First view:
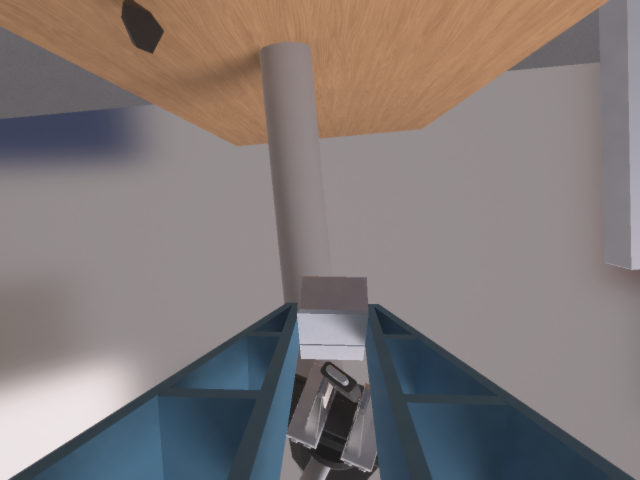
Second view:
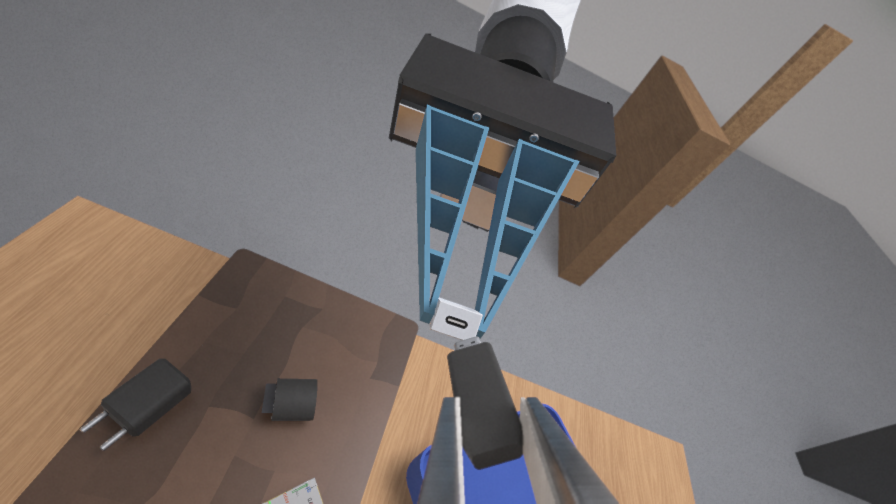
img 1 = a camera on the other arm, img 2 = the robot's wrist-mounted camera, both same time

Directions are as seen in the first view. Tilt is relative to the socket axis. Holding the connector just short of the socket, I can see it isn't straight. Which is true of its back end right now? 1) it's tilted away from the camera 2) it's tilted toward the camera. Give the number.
1
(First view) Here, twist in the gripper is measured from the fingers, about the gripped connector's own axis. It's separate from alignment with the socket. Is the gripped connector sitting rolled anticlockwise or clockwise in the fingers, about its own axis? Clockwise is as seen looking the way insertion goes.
Anticlockwise
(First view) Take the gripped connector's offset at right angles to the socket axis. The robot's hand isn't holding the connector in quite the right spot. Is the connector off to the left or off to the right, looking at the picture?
It's off to the right.
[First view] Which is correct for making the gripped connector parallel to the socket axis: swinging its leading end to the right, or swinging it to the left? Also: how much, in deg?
6° right
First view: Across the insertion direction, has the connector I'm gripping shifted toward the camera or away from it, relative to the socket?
It has shifted away from the camera.
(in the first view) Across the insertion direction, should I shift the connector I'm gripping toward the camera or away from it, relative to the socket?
I should shift it toward the camera.
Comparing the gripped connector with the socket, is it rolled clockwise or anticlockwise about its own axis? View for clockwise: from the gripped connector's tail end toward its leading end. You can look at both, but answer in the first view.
Anticlockwise
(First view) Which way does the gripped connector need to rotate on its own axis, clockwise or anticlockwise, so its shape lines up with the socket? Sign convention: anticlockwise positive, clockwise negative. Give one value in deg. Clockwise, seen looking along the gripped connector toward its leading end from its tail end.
-36
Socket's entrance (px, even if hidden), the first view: [332, 341]
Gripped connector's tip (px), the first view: [336, 373]
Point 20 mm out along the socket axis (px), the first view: [331, 373]
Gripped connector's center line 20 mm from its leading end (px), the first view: [341, 381]
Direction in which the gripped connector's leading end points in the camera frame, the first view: [-0.13, -0.42, -0.90]
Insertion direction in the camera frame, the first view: [-0.01, -0.68, -0.73]
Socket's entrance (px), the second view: [456, 322]
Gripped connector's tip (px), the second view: [466, 342]
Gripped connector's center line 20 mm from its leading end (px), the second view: [476, 378]
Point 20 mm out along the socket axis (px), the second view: [462, 329]
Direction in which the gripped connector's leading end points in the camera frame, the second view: [-0.09, -0.28, 0.96]
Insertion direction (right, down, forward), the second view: [-0.08, 0.05, 1.00]
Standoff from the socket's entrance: 0.0257 m
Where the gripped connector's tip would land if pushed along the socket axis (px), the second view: [458, 330]
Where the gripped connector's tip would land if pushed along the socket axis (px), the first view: [337, 333]
